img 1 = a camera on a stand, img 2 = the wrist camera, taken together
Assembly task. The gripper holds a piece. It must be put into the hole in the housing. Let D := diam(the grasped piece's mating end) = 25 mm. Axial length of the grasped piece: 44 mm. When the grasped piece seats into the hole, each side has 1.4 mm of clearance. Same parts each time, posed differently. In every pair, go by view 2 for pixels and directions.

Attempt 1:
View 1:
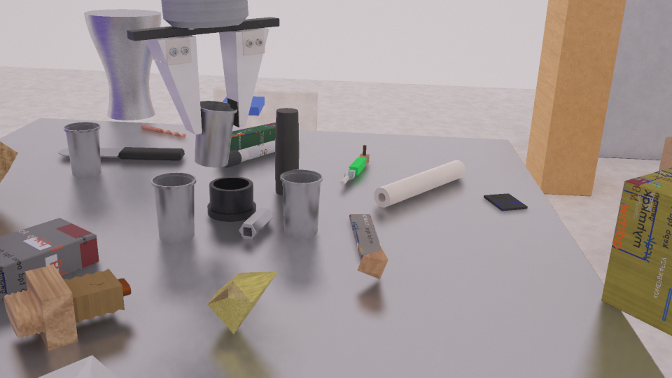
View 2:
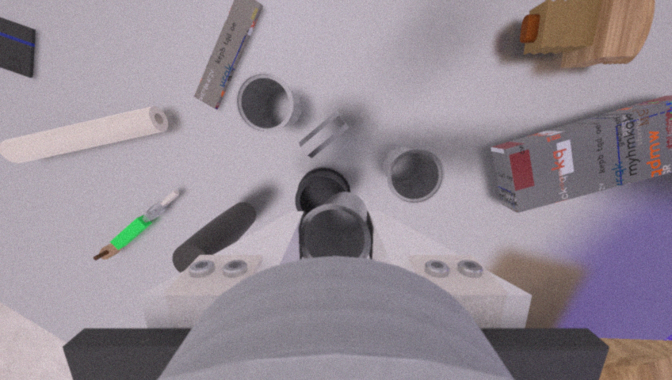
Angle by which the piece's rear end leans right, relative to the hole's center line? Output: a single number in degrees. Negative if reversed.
-6
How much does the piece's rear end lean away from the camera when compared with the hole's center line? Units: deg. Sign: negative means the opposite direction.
-2
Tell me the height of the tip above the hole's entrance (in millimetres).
20.0 mm

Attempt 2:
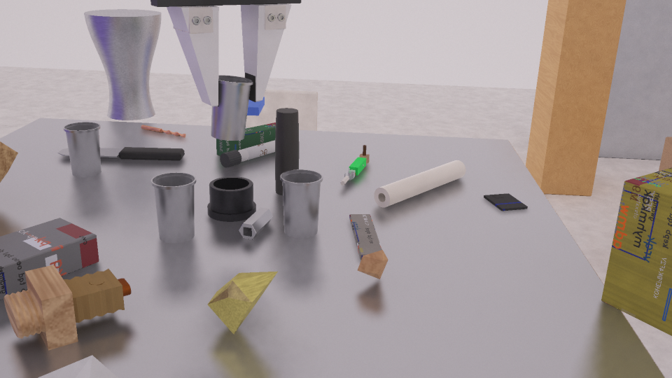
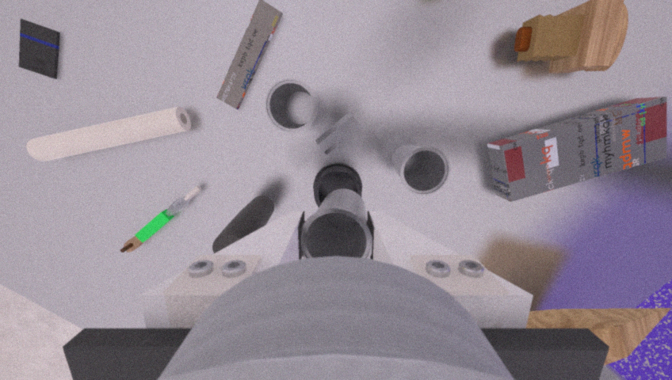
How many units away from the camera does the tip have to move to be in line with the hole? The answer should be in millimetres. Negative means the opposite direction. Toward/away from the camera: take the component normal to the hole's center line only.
2.0
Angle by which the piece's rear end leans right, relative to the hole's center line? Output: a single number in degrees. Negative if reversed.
-6
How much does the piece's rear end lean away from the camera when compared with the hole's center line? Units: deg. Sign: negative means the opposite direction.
-1
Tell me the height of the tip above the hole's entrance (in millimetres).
39.1 mm

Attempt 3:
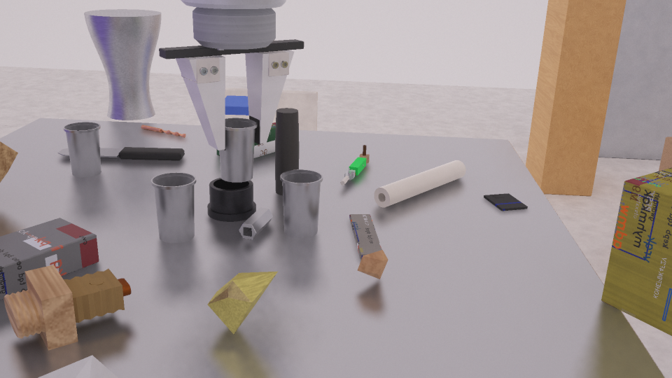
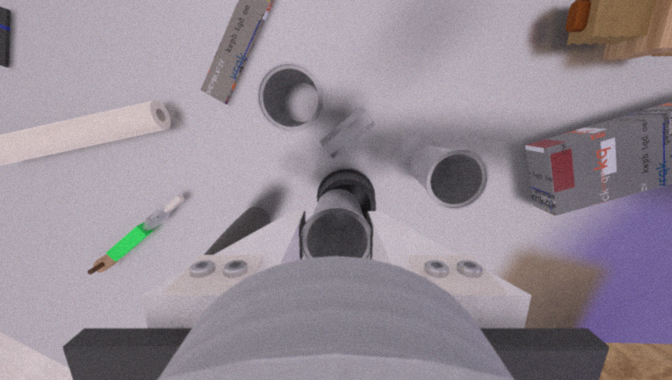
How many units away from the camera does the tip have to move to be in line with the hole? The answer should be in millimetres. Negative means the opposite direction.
-0.3
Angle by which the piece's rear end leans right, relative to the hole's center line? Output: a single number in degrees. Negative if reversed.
-1
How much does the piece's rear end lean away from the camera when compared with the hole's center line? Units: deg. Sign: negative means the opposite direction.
-1
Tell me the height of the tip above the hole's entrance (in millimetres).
4.4 mm
